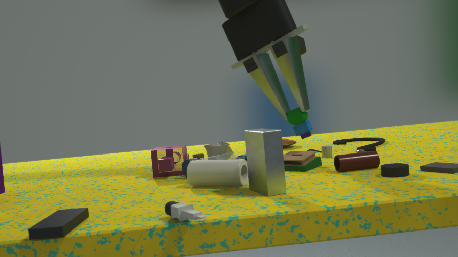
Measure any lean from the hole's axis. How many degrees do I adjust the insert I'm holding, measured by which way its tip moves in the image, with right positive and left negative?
-15.2°
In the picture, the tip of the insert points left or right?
right
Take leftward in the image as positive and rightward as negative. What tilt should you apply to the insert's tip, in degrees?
15.2°
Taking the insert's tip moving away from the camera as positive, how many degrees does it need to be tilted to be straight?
9.7°
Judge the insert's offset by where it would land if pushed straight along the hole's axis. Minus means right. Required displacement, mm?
16.7 mm
